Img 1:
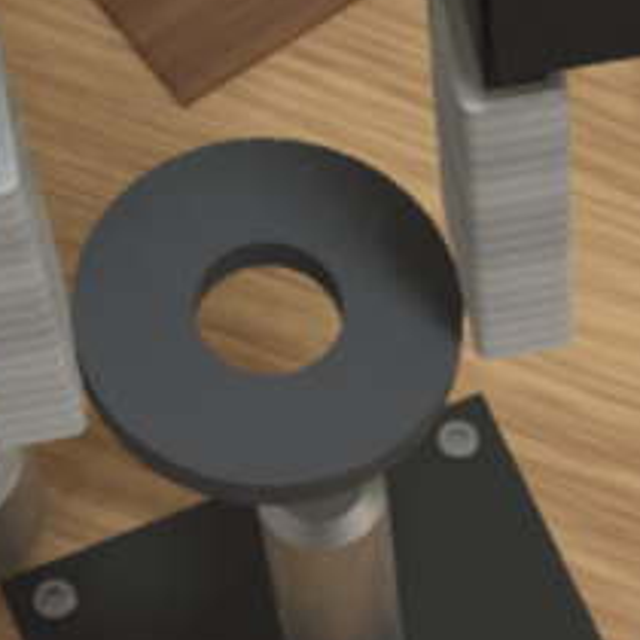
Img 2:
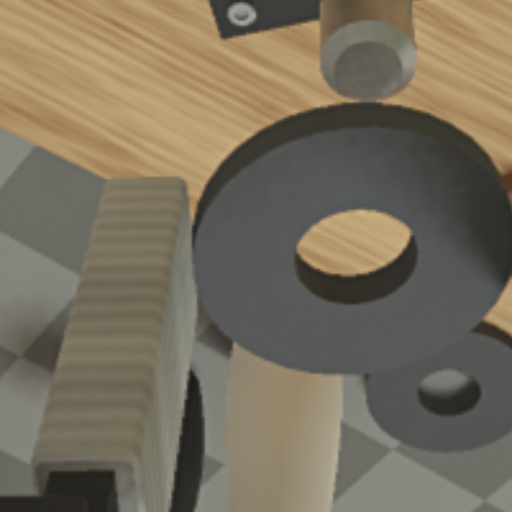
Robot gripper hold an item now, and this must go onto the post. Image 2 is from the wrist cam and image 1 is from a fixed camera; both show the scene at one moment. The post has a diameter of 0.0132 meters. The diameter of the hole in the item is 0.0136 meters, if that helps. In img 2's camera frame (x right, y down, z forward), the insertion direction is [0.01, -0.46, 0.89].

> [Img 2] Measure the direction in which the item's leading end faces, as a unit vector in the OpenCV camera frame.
[-0.08, -0.48, 0.87]
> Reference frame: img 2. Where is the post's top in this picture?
(368, 70)
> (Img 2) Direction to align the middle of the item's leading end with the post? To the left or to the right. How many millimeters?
Right, 2.5 mm
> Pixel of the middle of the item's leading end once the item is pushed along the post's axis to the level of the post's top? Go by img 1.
(294, 483)
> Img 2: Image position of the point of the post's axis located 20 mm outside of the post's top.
(372, 163)
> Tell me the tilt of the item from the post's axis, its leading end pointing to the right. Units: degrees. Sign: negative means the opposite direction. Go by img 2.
-5
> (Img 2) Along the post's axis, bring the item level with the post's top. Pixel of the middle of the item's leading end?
(349, 68)
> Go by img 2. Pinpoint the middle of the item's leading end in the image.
(352, 229)
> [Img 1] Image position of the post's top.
(319, 482)
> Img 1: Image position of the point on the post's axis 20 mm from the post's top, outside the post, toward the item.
(305, 392)
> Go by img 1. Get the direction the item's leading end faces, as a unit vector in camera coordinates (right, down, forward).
[-0.11, 0.36, 0.92]
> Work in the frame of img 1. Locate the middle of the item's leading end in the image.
(268, 331)
